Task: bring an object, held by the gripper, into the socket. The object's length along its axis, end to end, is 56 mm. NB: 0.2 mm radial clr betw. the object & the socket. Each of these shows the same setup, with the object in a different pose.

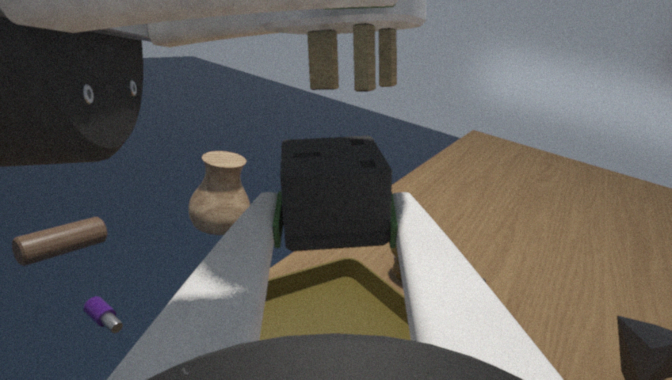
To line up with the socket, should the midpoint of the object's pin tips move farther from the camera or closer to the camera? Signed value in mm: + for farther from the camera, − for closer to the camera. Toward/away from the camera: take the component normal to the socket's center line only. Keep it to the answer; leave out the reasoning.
-4.7
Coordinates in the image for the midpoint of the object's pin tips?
(347, 89)
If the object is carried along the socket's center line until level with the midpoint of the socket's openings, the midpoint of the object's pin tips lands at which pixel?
(348, 148)

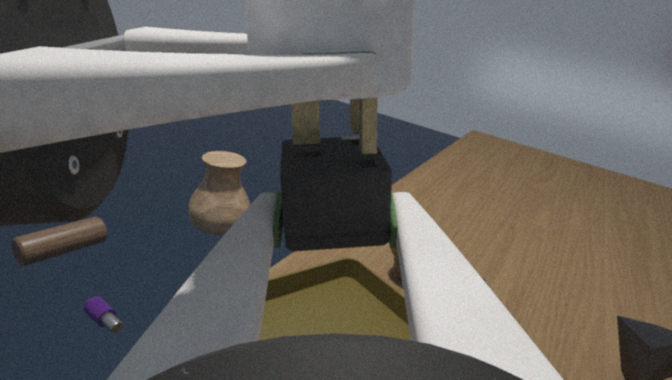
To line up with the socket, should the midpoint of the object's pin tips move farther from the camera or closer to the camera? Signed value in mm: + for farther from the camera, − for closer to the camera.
0.0
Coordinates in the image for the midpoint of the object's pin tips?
(331, 142)
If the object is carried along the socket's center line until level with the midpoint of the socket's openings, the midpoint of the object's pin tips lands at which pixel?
(331, 153)

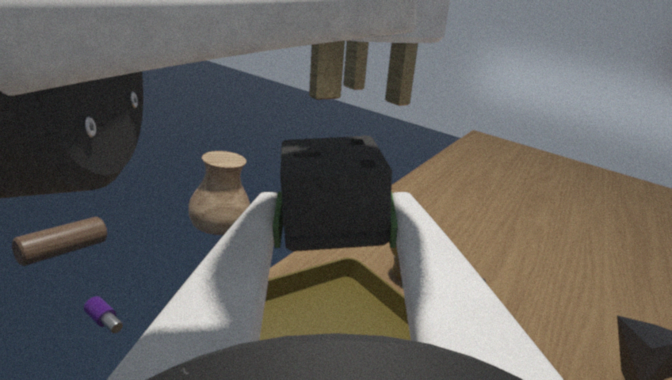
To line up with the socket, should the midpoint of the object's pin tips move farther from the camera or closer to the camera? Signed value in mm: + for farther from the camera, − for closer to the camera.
2.6
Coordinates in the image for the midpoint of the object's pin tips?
(347, 96)
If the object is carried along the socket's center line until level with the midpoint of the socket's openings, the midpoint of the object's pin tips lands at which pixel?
(348, 155)

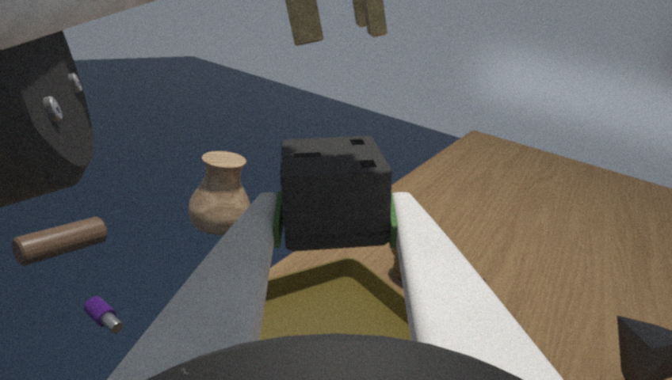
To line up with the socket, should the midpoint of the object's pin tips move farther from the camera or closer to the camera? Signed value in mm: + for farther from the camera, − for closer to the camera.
3.1
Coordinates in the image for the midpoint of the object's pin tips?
(336, 36)
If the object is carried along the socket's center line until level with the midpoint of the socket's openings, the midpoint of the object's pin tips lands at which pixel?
(338, 156)

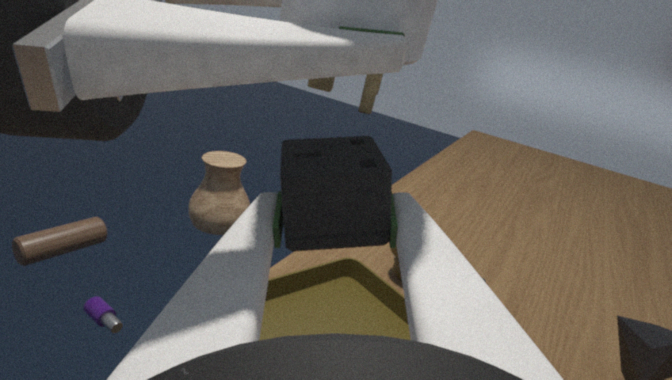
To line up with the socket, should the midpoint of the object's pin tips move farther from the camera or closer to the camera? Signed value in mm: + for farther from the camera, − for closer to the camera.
-19.0
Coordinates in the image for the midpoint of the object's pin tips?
(341, 94)
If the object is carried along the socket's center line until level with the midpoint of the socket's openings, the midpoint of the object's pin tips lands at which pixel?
(342, 136)

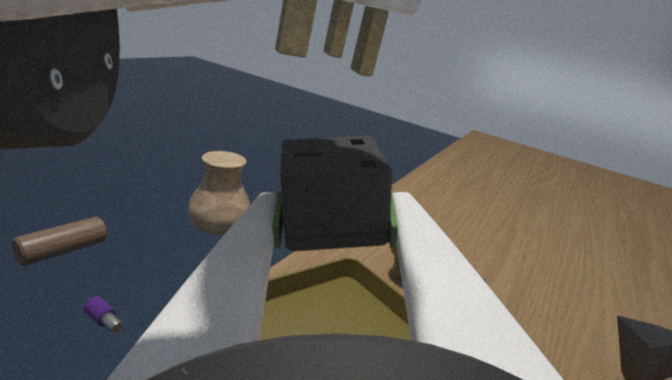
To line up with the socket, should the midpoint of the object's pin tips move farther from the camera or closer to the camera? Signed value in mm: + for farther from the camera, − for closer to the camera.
0.4
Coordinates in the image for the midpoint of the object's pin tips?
(315, 58)
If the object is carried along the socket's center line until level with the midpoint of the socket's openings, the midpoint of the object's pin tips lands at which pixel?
(319, 154)
